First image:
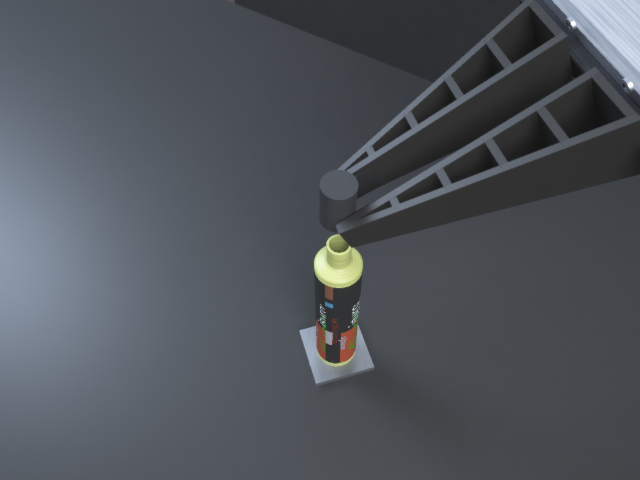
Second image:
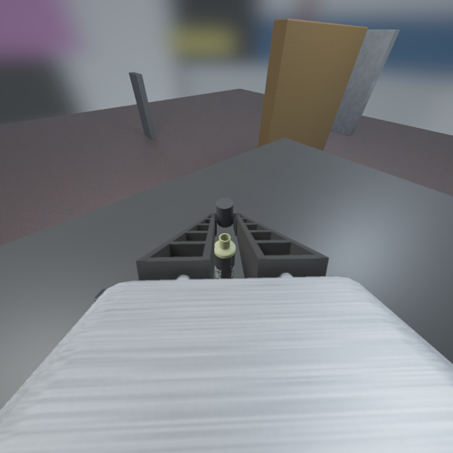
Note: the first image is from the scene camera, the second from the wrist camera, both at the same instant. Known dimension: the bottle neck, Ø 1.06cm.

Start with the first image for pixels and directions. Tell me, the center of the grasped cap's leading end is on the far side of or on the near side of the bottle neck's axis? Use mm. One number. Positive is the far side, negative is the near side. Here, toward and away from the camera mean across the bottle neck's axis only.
-0.1

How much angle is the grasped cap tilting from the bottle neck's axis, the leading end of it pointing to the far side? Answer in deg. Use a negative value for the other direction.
2
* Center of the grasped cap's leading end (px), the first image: [336, 218]
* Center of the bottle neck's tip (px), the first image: [339, 244]
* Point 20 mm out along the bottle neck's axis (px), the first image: [339, 214]
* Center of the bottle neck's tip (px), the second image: [224, 237]
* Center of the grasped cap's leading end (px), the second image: [225, 222]
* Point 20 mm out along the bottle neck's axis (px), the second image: [225, 221]
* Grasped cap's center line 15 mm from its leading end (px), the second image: [224, 208]
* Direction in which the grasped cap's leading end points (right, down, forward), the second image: [0.02, 0.71, 0.70]
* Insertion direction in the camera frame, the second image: [-0.02, 0.72, 0.69]
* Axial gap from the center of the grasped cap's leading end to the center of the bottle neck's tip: 17.9 mm
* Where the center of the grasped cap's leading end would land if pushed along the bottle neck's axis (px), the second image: [225, 236]
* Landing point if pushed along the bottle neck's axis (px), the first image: [336, 244]
